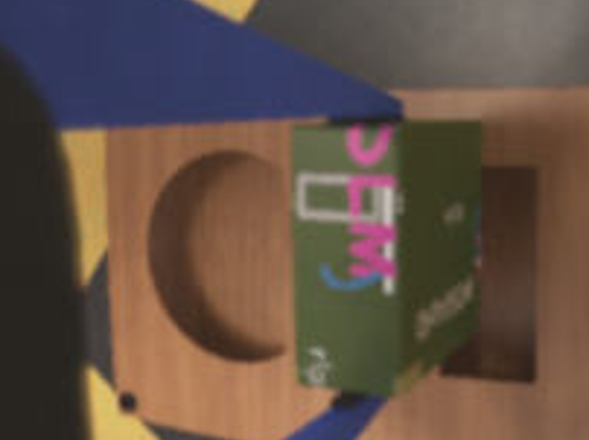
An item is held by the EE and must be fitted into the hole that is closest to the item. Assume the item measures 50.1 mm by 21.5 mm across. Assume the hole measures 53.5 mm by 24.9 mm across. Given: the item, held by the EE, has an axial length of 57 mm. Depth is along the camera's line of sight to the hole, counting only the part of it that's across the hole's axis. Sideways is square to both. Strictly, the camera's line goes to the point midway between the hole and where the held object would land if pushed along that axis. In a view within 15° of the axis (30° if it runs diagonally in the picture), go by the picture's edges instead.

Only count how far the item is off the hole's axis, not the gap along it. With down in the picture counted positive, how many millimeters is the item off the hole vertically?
-16.8 mm
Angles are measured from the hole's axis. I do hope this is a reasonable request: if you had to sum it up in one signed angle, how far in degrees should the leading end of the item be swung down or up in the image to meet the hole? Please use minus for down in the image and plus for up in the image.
-2°
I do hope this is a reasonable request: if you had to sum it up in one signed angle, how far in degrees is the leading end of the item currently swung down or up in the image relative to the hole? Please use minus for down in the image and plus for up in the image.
+2°
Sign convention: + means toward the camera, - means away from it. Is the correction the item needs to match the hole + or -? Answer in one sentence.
The correction is +.
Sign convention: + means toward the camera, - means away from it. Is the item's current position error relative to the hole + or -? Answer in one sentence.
The error is -.
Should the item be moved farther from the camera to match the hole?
No
